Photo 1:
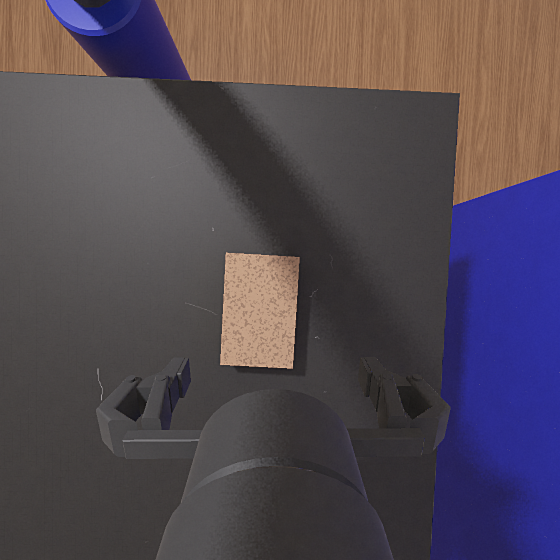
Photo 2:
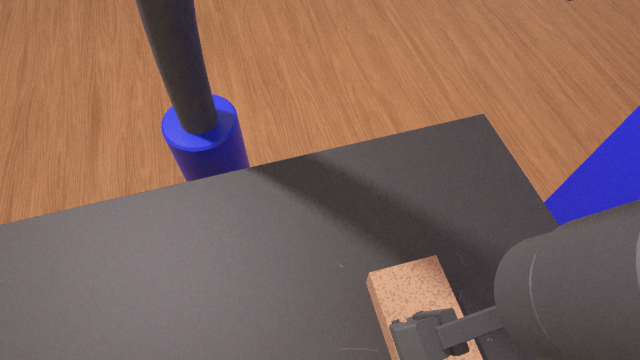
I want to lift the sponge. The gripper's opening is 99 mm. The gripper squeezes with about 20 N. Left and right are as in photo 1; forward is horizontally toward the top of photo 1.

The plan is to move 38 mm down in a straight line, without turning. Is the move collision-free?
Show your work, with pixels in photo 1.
Path of the gripper's tip: (274, 369) to (274, 351)
Height above the table: 131 mm to 93 mm
Nothing is in the way.
Answer: Yes
